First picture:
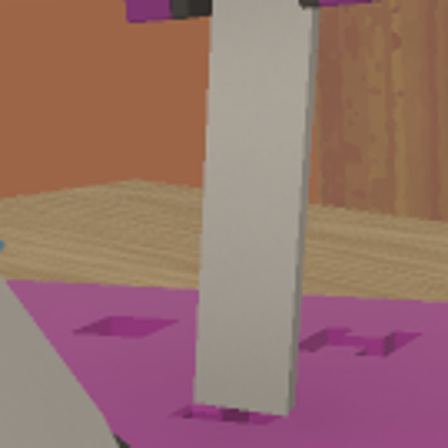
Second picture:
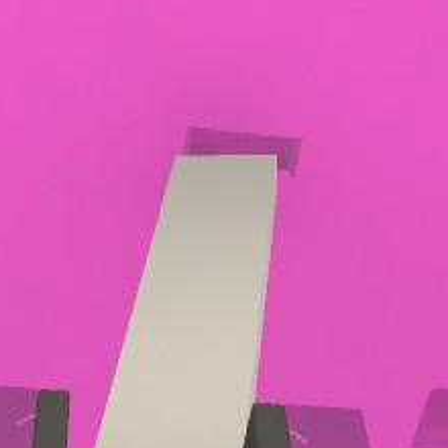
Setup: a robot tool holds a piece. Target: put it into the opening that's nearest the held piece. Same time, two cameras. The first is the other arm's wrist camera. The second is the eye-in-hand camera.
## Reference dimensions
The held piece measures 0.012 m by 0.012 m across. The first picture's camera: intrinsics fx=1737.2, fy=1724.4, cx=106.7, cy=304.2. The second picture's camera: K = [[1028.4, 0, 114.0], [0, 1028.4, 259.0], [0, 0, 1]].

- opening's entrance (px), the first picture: (240, 406)
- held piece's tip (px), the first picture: (252, 394)
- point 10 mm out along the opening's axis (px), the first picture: (236, 331)
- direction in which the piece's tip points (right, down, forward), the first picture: [-0.03, 0.95, 0.30]
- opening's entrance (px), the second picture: (236, 180)
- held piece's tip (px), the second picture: (227, 198)
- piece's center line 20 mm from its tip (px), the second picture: (210, 295)
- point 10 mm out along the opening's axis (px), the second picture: (239, 228)
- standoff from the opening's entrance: 0.12 cm
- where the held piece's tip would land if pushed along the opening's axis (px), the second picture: (227, 193)
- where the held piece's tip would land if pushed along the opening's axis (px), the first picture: (252, 403)
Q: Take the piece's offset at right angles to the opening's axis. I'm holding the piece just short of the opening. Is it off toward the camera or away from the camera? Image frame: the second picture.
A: It's off away from the camera.
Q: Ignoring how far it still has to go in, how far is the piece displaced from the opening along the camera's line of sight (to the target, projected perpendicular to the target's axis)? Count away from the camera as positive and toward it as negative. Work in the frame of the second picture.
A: +1.7 mm
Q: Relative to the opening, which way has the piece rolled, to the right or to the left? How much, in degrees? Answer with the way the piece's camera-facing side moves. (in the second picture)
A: 11° left
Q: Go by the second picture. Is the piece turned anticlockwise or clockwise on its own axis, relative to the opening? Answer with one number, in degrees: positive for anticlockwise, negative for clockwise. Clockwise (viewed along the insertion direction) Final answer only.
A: 11
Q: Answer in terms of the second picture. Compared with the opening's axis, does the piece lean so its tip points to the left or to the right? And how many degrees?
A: 7° right
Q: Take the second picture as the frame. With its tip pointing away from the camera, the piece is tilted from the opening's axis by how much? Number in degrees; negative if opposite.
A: 4
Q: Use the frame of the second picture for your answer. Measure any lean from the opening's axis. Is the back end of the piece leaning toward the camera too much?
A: Yes
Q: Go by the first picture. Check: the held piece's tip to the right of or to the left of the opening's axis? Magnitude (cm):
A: 0.16 cm right
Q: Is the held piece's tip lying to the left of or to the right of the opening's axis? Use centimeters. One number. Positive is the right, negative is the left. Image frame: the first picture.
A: 0.16
